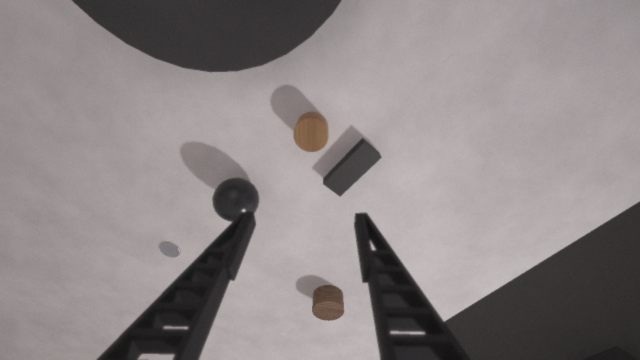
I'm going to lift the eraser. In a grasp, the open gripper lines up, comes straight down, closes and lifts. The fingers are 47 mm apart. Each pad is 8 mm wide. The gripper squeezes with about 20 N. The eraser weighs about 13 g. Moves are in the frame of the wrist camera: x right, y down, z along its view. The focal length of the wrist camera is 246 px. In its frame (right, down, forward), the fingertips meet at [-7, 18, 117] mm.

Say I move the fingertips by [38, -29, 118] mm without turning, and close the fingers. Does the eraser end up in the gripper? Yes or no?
Yes
